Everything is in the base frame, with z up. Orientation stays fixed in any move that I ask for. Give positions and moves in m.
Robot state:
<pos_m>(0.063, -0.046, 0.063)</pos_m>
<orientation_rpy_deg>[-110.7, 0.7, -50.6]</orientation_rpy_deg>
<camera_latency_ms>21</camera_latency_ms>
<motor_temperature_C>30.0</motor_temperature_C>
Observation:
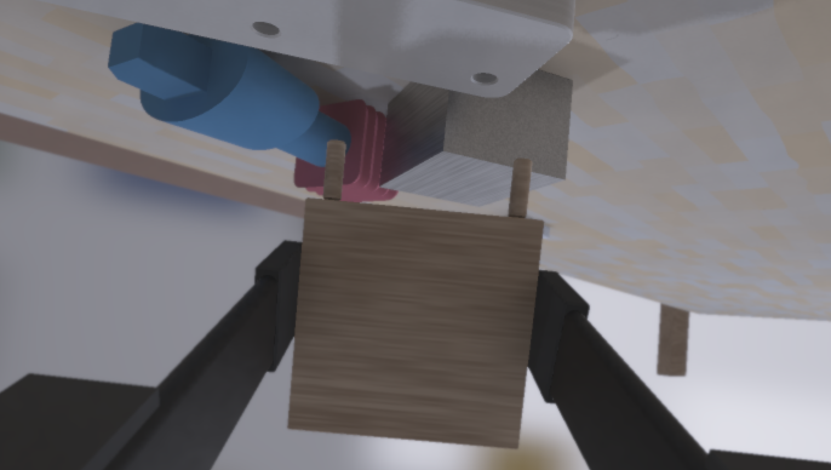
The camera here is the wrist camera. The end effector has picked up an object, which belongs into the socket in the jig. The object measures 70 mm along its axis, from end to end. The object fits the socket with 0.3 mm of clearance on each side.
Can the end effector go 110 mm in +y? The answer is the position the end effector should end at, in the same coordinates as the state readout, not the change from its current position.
(0.063, 0.064, 0.063)
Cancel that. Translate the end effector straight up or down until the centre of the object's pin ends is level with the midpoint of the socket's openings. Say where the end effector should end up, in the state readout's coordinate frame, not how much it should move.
(0.063, -0.046, 0.052)
